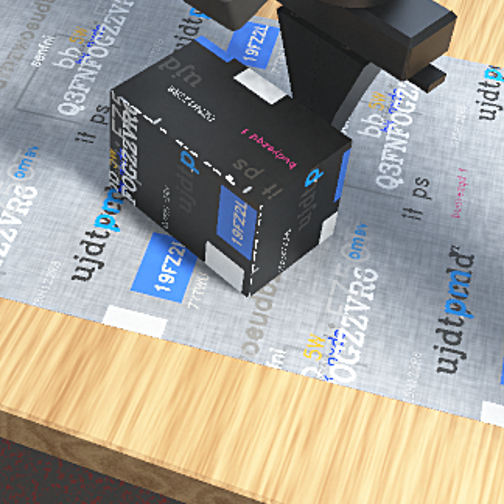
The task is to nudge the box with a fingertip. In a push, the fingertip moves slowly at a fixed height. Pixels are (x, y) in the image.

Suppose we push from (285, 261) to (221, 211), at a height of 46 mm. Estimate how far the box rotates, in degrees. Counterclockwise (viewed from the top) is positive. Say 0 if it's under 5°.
-14
